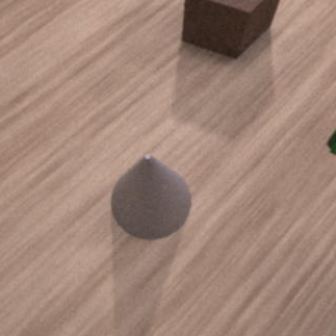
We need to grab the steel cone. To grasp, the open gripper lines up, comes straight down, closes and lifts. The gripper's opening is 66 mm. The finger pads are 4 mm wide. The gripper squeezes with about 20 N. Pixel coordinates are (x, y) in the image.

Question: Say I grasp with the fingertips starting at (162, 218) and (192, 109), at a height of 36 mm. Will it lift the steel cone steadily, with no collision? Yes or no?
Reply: No
